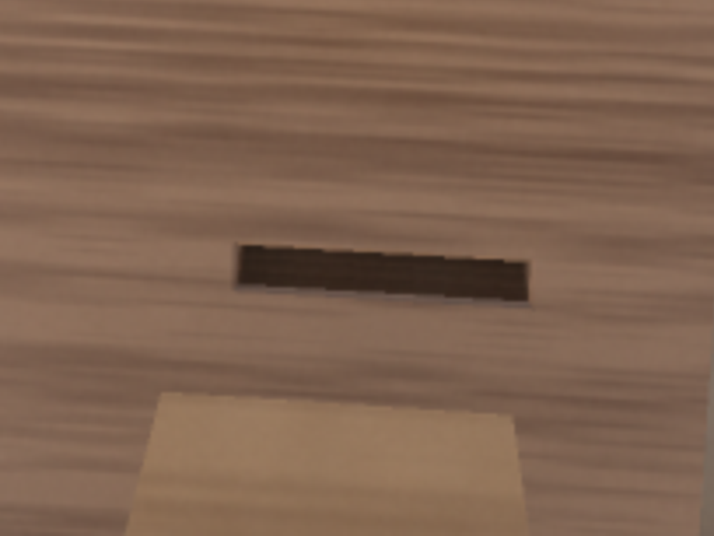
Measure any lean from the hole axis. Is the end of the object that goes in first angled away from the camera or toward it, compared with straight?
away
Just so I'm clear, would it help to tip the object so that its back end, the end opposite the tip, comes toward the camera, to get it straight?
No
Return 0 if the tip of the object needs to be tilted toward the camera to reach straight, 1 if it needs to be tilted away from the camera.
0
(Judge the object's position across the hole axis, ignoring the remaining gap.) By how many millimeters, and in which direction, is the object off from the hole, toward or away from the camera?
3.4 mm toward the camera
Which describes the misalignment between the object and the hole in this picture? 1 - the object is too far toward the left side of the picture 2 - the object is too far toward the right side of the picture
1
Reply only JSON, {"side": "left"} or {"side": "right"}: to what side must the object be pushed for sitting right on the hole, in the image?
{"side": "right"}
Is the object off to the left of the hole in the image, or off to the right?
It's off to the left.
